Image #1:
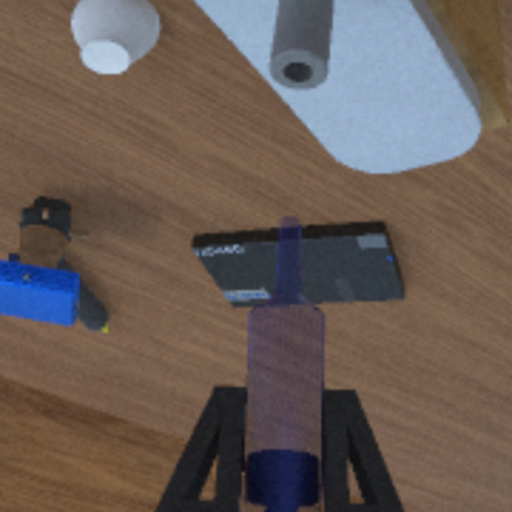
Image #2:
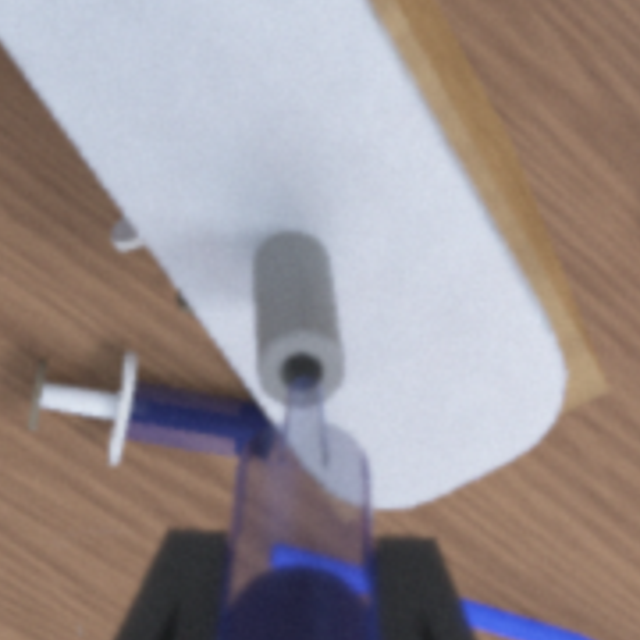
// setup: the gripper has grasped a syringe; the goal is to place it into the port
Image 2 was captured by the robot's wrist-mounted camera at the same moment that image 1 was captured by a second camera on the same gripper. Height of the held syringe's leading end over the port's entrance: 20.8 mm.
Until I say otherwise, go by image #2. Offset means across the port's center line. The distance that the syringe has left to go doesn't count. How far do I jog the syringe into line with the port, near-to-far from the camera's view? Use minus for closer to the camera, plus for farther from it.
+10.1 mm

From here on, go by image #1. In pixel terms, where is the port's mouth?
(298, 72)

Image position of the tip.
(290, 221)

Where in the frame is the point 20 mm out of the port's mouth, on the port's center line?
(285, 176)

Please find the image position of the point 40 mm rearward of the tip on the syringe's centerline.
(282, 490)

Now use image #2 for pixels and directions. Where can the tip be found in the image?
(305, 392)

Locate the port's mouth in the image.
(301, 372)

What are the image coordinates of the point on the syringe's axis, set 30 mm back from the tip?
(299, 580)

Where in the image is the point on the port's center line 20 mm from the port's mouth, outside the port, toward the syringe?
(311, 483)

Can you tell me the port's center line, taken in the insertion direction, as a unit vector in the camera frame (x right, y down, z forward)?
[-0.05, -0.59, 0.80]

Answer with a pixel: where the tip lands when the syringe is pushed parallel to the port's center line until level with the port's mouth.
(294, 282)

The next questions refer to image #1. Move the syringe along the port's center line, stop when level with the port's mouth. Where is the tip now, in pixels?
(302, 114)

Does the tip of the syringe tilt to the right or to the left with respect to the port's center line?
Left

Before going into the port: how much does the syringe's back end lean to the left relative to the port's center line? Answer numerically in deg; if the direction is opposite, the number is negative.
-4
